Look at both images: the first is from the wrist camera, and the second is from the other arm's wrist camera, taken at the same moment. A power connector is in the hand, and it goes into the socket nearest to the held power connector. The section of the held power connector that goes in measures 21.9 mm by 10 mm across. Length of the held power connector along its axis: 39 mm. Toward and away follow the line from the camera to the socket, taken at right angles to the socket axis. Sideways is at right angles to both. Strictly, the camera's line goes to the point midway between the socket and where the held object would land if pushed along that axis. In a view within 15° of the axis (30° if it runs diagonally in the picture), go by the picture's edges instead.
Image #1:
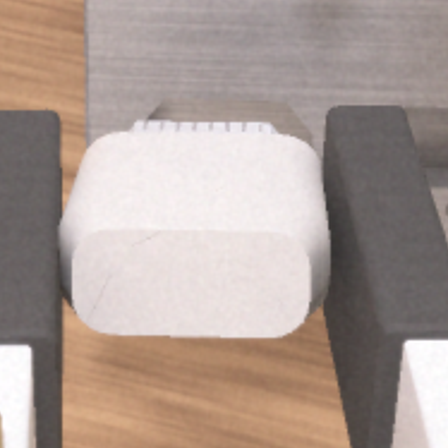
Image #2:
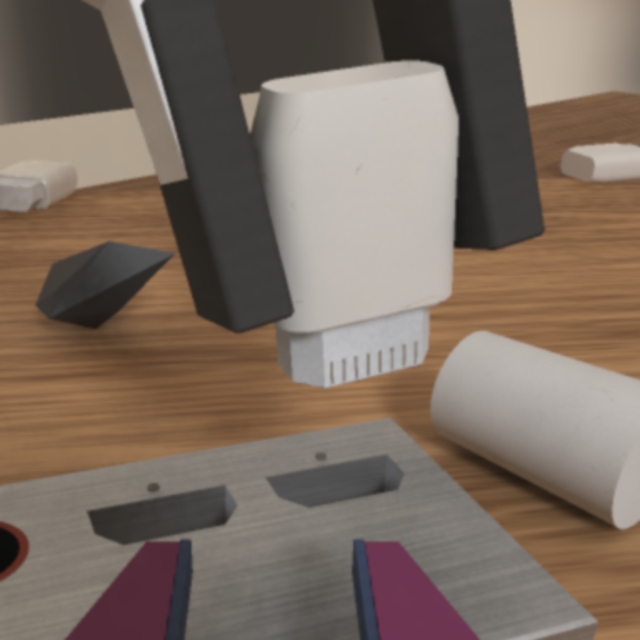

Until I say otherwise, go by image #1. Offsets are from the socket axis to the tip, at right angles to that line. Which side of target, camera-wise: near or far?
Near.
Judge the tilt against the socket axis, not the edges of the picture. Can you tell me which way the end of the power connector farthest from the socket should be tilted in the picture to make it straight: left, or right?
Left
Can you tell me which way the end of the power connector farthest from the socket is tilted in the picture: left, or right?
Right
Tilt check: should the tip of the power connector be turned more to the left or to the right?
right
